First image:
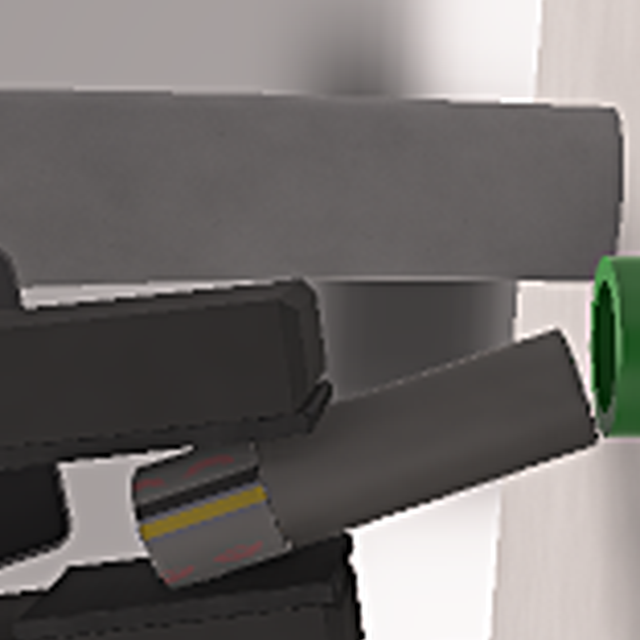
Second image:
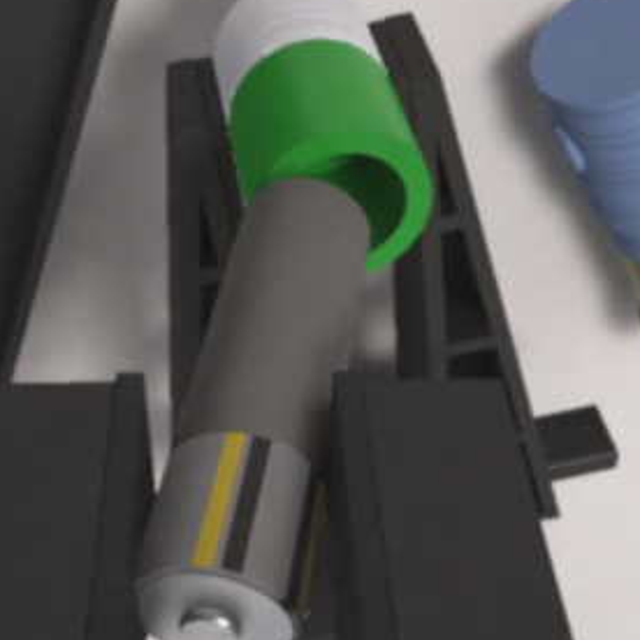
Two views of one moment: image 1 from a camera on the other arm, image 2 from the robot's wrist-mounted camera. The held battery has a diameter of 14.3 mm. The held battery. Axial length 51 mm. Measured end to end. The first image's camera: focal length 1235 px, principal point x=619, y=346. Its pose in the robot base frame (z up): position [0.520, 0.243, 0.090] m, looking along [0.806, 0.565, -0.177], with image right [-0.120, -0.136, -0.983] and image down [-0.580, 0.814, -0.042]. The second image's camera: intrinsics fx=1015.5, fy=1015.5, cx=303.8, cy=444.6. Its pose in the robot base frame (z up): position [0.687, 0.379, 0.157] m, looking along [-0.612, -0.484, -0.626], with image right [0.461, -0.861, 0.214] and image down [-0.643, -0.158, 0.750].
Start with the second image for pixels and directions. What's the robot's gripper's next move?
Tilt the held battery's tail end 18° right and 6° away from the camera, pivoting on its leading end. Move the held battery 4.4 mm right and 1.1 mm away from the camera. Then guide it straight in.
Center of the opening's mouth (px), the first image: x=604, y=346
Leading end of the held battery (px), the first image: x=579, y=385
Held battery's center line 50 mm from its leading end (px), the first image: x=156, y=528
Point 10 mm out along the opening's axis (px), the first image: x=518, y=346
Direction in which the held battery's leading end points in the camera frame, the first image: [0.94, -0.31, 0.11]
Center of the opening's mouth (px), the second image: x=341, y=210
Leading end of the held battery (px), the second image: x=306, y=230
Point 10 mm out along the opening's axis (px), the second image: x=360, y=268
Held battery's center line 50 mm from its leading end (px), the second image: x=212, y=621
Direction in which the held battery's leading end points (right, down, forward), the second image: [0.15, -0.75, 0.64]
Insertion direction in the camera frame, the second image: [-0.17, -0.76, 0.62]
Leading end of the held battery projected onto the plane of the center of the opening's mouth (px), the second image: x=302, y=215
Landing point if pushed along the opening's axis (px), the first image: x=603, y=385

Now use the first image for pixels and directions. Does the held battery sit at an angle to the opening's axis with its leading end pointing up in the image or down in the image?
Up

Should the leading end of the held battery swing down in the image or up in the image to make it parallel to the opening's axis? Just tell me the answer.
Down

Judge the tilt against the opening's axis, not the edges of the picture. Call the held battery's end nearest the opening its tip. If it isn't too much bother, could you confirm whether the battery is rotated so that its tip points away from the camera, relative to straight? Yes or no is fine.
No

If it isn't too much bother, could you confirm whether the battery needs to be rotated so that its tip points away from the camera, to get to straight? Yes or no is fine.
Yes
